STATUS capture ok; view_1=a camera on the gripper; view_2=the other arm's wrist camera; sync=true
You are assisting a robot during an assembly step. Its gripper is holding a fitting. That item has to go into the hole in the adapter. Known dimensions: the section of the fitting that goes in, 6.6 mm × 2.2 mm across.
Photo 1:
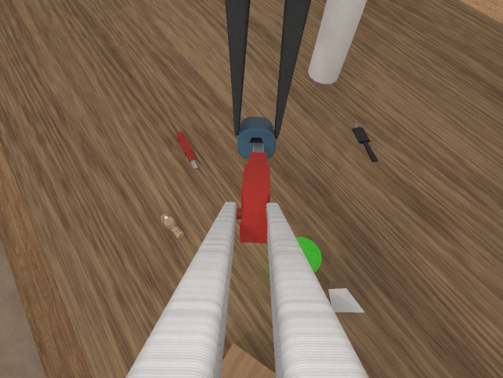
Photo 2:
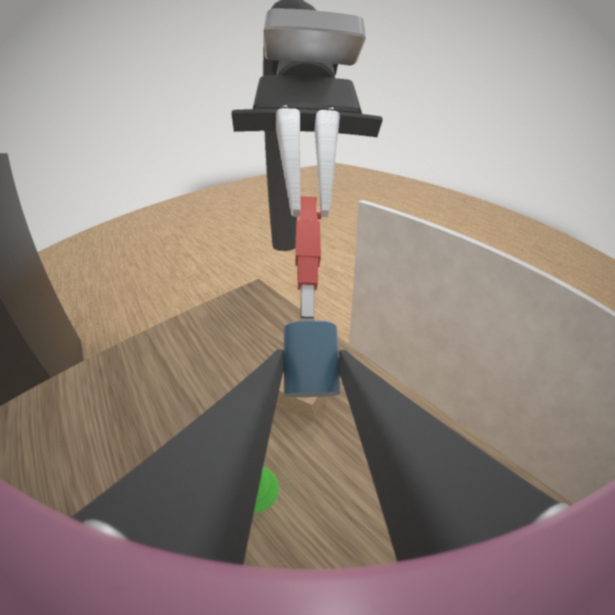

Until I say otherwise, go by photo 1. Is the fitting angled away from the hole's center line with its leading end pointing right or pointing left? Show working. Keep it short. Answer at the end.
Leading end at (258, 144)
50 mm back along its center line: (255, 193)
If it were straight, that would be at (260, 183)
The difference has a component of 4.7 px left
At about 2.28 px/mm, that's 4.7 / 2.28 = 2.1 mm
Its back end leans asin(2.1 / 50) = 2° that way, so its leading end points right
Answer: Right

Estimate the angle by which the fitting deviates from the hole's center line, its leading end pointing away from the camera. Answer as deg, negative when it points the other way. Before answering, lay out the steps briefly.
If it were straight, the fitting would be seen about 19° from end-on
It's seen about 26° from end-on
Its back end leans 26 - 19 = 7° farther from the camera, so its leading end points closer to the camera
Answer: -7
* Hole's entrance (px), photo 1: (256, 140)
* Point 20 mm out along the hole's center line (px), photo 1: (256, 152)
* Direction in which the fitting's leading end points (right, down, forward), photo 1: [0.04, -0.57, 0.82]
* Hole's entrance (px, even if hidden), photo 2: (311, 325)
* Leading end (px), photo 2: (307, 317)
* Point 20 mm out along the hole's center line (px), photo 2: (309, 283)
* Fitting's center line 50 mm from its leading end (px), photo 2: (307, 233)
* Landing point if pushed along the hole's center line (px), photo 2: (307, 326)
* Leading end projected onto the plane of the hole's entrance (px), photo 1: (258, 142)

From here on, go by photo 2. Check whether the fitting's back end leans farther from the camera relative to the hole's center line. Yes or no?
Yes

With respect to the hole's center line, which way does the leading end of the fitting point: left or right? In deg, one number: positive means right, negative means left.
-1

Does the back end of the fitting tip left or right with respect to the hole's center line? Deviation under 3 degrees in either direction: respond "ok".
ok
